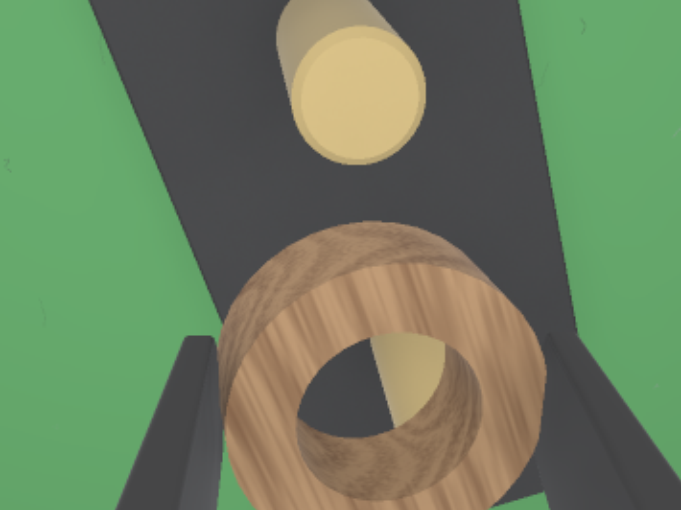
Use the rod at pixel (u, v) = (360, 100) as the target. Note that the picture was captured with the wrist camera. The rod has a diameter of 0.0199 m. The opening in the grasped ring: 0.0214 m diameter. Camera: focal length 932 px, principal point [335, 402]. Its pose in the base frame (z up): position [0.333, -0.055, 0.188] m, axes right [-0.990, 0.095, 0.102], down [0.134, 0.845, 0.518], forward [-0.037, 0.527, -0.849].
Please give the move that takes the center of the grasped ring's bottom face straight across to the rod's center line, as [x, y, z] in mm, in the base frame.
[-6.1, -23.1, 0.0]
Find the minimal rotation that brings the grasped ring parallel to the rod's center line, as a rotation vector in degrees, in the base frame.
[-3, 5, 0]
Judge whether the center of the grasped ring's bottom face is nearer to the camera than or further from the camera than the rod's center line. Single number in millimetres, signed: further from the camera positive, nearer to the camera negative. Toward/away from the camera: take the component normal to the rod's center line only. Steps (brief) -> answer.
Leading end at [362, 364], rod at [360, 100]
Gap along the axis ≈ 36.0 mm
Pushed straight on, it lands at [333, 253]
Its miss has a component of 134.2 px further from the camera
Scale that way ≈ 6.4 px/mm
Offset = 134.2 / 6.4 = 21.0 mm
Final answer: 21.0
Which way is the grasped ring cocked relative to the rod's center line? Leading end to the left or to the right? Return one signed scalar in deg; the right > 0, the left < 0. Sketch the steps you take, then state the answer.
Leading end at [362, 364]
10 mm back along its center line: [381, 401]
If it were straight, that would be at [373, 405]
The difference has a component of 8.6 px to the right
At about 8.65 px/mm, that's 8.6 / 8.65 = 1.0 mm
Its rear end leans asin(1.0 / 10) = 6° that way, so its leading end points to the left
Final answer: -6
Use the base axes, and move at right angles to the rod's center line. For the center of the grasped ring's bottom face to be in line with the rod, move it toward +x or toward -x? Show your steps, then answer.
Move to the right ≈ 11.4 mm, along [-0.97, -0.24, 0.00]
Move further from the camera ≈ -21.0 mm, along [-0.24, 0.97, 0.00]
x: 11.4 × -0.97 + -21.0 × -0.24 = -6.0 mm
Final answer: -x
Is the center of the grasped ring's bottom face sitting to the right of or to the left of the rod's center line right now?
Left
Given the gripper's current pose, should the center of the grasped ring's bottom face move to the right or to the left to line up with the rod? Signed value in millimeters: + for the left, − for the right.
-11.4
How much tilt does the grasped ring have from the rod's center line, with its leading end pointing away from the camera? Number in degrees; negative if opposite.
1
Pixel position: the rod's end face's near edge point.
[341, 41]
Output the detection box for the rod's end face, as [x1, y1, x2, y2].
[301, 38, 418, 158]
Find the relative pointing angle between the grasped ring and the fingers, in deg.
11
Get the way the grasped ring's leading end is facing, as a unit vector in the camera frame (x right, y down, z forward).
[-0.19, -0.46, 0.87]
